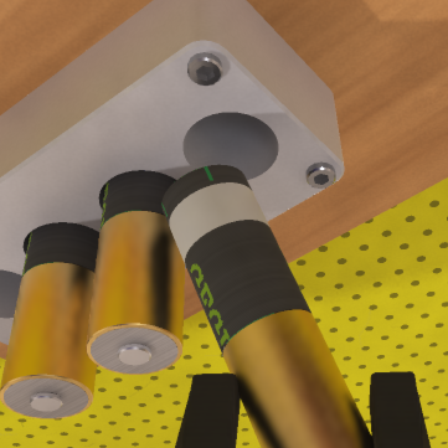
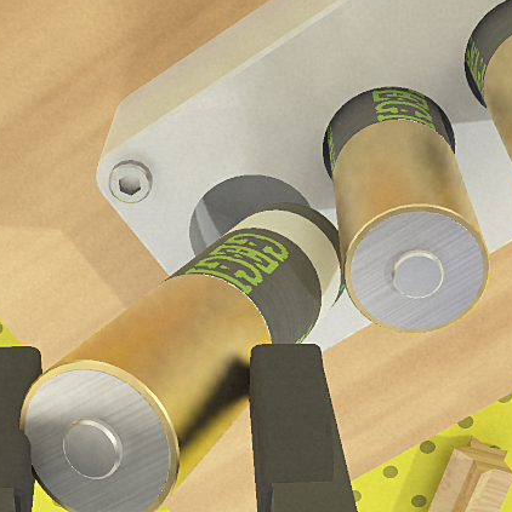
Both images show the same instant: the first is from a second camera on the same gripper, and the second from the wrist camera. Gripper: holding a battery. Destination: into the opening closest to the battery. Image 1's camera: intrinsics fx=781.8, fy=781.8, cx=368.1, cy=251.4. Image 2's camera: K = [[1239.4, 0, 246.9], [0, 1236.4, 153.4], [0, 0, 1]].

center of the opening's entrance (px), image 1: [231, 148]
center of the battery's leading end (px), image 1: [204, 193]
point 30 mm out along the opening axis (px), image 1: [233, 255]
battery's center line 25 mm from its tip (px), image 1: [248, 290]
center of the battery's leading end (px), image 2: [291, 260]
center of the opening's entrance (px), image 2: [253, 233]
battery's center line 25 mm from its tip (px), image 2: [232, 315]
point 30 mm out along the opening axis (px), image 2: [250, 330]
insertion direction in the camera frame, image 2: [0.02, -0.38, 0.92]
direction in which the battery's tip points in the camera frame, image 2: [0.34, -0.21, 0.92]
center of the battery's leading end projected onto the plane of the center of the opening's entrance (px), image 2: [290, 226]
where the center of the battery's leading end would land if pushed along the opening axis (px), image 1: [204, 154]
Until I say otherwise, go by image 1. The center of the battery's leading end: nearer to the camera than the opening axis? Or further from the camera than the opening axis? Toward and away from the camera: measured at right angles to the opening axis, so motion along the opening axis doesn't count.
further
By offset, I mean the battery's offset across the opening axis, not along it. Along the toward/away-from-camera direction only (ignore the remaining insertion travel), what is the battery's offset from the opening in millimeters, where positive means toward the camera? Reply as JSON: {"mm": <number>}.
{"mm": -2}
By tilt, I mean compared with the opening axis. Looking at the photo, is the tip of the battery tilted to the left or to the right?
To the left.
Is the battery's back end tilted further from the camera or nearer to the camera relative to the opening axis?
further
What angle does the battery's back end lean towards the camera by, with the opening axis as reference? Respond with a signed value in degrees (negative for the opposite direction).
-7
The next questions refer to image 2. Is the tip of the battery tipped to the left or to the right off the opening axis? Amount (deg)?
19 degrees right
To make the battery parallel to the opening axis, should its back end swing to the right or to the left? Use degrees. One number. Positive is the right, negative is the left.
19
